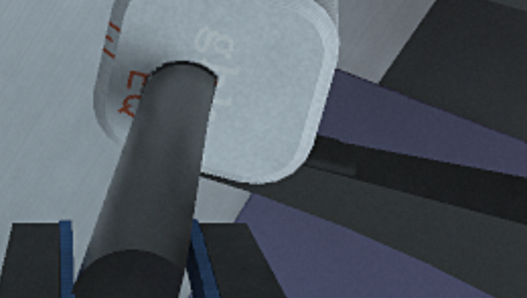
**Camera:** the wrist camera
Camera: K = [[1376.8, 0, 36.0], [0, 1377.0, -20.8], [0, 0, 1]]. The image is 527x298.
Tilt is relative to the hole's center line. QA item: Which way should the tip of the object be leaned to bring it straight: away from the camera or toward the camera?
The tip should be leaned 10° toward the camera.
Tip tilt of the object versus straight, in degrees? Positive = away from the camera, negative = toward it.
+10°
